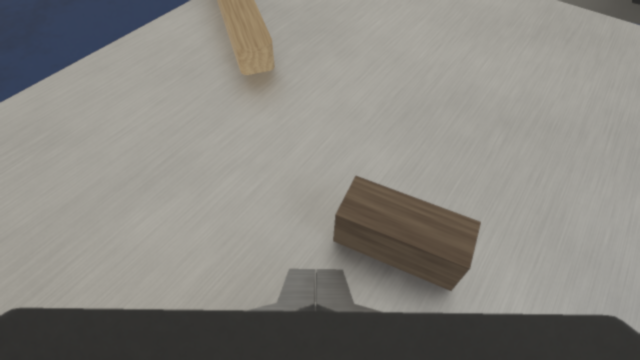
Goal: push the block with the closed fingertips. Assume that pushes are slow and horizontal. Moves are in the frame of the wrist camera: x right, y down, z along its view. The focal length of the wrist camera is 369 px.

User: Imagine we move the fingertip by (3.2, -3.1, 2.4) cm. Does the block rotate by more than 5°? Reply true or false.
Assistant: true

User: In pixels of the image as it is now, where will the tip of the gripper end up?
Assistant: (392, 197)
